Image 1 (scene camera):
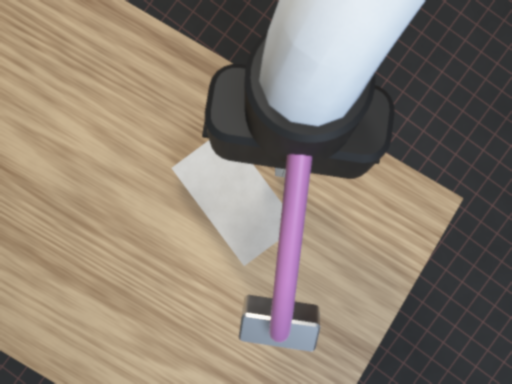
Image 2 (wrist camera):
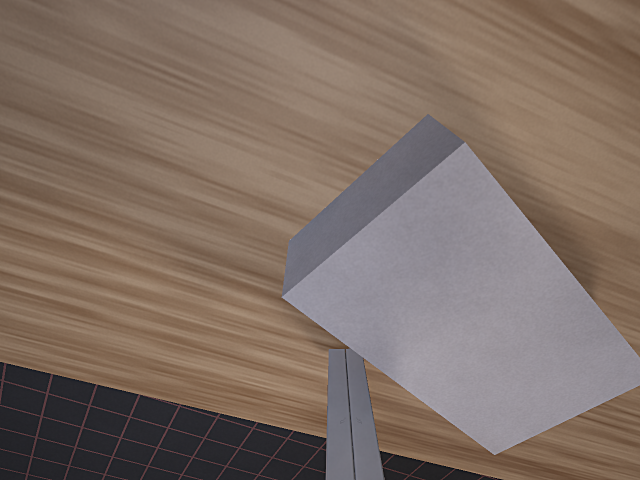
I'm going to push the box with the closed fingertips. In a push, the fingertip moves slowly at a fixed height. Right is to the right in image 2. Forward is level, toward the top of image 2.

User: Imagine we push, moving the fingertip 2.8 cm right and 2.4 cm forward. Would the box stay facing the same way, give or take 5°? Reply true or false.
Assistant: true

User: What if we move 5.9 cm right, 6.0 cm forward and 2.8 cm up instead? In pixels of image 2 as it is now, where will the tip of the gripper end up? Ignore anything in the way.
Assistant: (632, 270)

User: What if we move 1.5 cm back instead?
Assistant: (343, 391)

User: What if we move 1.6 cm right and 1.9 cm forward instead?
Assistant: (394, 324)

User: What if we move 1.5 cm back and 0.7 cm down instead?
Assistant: (341, 375)
